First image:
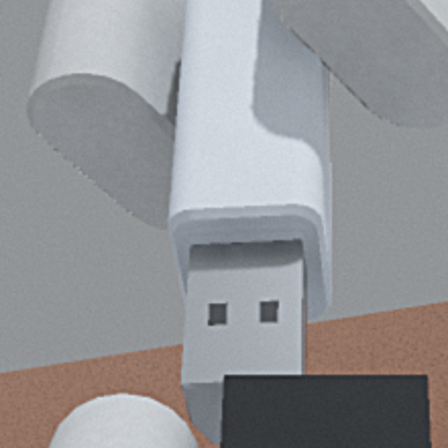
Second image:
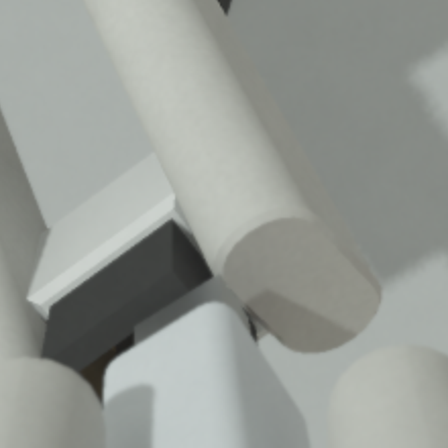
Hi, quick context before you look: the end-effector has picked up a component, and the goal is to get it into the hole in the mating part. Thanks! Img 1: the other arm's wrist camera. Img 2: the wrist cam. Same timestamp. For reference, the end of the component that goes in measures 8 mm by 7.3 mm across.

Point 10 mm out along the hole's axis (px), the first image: (325, 303)
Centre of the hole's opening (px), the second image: (152, 377)

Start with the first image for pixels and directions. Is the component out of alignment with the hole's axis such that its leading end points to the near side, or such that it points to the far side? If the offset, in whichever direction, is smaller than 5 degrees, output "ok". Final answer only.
ok

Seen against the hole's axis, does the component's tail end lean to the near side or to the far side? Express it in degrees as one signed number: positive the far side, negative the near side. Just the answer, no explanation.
1
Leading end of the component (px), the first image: (246, 415)
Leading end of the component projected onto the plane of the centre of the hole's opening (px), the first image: (246, 421)
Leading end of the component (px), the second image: (200, 334)
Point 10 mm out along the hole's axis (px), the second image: (151, 432)

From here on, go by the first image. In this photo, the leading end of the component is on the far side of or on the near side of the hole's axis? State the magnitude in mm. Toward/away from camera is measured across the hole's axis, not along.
Near side, 0.5 mm

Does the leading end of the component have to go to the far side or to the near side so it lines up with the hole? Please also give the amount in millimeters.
Far side, 0.5 mm
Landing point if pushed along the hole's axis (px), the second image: (200, 332)
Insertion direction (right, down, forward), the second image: [-0.08, -0.11, 0.99]

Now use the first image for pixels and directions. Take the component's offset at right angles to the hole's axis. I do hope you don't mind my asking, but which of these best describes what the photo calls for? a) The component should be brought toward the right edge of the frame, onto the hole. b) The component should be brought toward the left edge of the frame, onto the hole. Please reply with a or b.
a
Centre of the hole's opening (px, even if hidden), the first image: (325, 426)

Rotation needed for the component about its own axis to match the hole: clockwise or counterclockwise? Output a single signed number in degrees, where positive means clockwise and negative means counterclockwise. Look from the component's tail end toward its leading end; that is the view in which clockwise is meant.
-4
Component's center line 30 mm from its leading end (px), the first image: (258, 89)
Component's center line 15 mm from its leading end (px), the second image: (207, 418)
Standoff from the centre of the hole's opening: 0.5 mm
